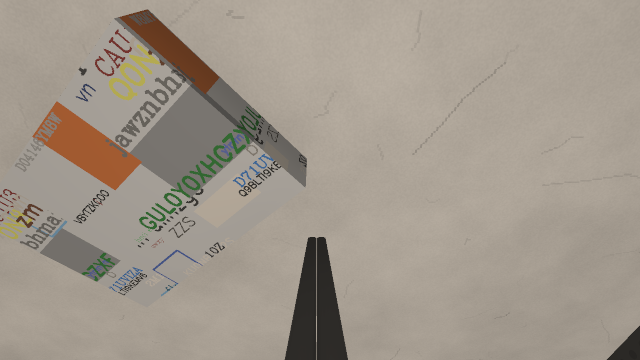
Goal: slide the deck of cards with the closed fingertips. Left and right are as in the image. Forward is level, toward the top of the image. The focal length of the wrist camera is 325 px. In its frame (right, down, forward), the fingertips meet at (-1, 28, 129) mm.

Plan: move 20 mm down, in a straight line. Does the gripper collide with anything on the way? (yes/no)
yes

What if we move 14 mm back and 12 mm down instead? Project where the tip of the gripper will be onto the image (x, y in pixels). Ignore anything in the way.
(316, 252)

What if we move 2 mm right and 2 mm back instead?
(320, 253)

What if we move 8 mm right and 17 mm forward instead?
(337, 218)
